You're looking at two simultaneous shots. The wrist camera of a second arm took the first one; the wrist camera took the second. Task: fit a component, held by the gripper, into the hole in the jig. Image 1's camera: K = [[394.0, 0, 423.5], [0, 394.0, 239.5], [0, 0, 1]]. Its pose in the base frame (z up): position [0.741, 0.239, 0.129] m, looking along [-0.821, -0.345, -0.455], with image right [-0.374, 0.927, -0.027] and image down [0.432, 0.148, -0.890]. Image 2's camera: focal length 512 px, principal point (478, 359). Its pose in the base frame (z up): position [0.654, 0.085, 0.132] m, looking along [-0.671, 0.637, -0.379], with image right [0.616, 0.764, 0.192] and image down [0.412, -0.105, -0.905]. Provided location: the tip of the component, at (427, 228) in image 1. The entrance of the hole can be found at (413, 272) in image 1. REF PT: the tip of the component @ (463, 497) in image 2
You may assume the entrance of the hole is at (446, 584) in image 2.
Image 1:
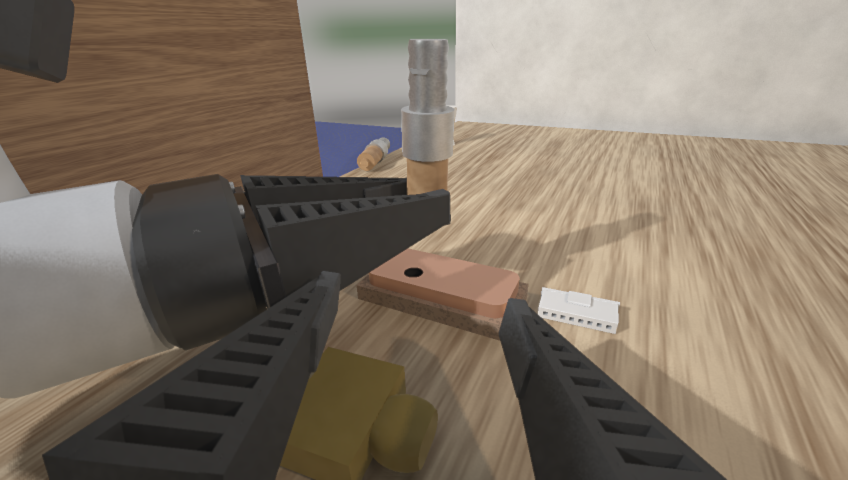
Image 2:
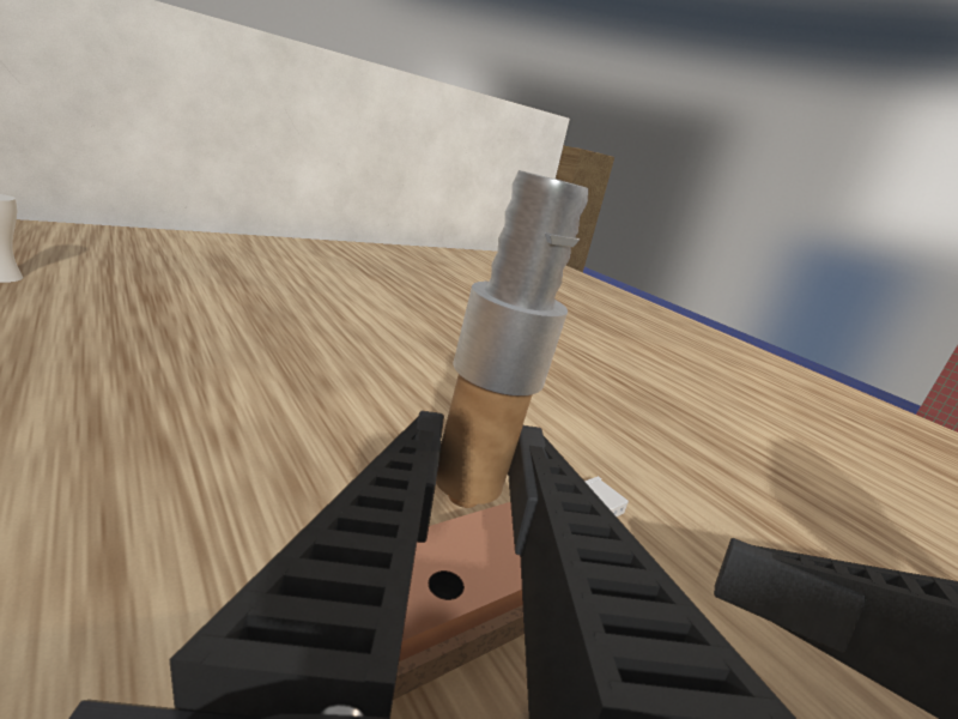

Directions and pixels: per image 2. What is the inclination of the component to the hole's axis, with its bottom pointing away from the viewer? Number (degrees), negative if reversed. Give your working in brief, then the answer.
If it were straight, the component would be seen about 53° from end-on
It's seen about 53° from end-on
Its upper end leans 53 - 53 = 0°
Final answer: 0

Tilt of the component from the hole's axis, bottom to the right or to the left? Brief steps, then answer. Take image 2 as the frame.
Bottom at (463, 497)
50 mm back along its center line: (509, 335)
If it were straight, that would be at (499, 334)
The difference has a component of 9.2 px to the right
At about 4.06 px/mm, that's 9.2 / 4.06 = 2.3 mm
Its upper end leans asin(2.3 / 50) = 3° that way, so its bottom points to the left
Final answer: Left

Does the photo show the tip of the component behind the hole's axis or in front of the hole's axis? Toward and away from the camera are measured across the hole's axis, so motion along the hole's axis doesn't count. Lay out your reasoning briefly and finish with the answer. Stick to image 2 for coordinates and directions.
Image 2: bottom at (463, 497), hole at (446, 584)
Image 1: bottom at (427, 228), hole at (413, 272)
Let g be the gap along the axis, d the offset away from image 2's camera, and s the offset to the right in image 2
s ≈ -0.7 mm
In image 2 it looks 23.0 mm out along the axis: 0.69 g + 0.72 d = 23.0
In image 1 it looks 8.0 mm across the axis (right is positive): 0.94 d + 0.34 s = 8.0
Solving: g = 24.2 mm, d = 8.8 mm
Final answer: Behind

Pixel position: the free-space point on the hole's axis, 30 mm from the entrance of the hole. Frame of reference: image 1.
(411, 221)

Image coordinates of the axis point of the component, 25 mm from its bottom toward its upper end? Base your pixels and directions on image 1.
(427, 183)

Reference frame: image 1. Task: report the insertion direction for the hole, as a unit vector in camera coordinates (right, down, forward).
[0.03, 0.89, 0.46]

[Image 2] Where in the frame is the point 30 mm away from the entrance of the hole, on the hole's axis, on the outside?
(465, 500)

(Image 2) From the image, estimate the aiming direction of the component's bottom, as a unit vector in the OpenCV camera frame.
[-0.24, 0.90, 0.37]

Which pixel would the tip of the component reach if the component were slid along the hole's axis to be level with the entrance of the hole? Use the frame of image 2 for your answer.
(448, 561)

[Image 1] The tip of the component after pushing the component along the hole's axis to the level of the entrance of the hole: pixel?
(428, 268)
